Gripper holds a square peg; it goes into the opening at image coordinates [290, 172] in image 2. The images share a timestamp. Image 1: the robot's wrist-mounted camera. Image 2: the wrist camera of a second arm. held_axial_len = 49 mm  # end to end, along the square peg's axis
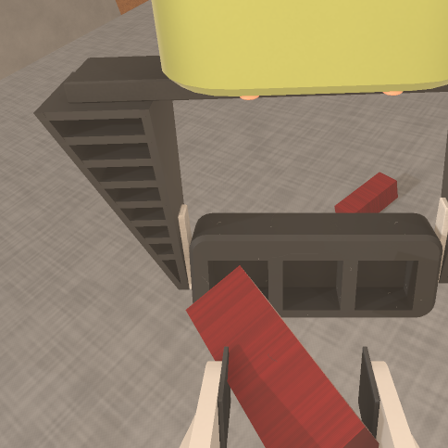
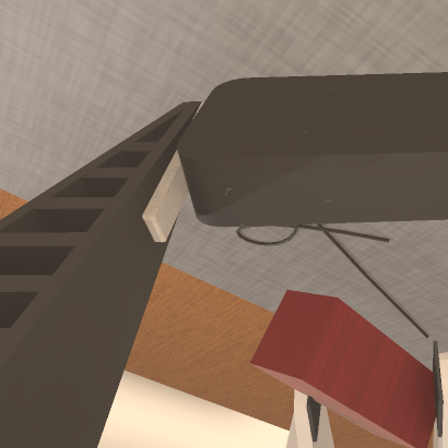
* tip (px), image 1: (227, 303)
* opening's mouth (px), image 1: (238, 286)
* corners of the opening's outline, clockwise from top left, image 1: (207, 260), (268, 260), (268, 310), (210, 310)
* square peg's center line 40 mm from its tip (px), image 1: (316, 433)
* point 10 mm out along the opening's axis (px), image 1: (236, 305)
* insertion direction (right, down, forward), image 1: [0.00, -0.38, 0.93]
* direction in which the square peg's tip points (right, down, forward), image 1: [-0.51, -0.45, 0.74]
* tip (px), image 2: (293, 330)
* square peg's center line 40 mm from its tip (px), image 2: (392, 397)
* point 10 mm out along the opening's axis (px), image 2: (296, 208)
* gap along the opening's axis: 30 mm
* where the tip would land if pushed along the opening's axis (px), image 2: (273, 222)
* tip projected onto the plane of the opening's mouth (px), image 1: (235, 243)
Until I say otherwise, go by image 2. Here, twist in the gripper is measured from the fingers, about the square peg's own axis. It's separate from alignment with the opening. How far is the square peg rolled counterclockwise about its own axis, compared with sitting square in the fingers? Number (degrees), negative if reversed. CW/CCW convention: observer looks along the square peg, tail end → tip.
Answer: 26
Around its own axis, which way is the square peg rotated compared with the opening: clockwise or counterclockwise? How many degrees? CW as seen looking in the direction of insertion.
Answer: counterclockwise, 29 degrees
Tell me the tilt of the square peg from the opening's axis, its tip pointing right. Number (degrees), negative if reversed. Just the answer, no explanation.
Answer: -32
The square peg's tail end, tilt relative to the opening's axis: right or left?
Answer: right
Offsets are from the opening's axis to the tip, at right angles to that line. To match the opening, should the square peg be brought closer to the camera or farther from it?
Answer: Farther
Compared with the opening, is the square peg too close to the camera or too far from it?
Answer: Too close
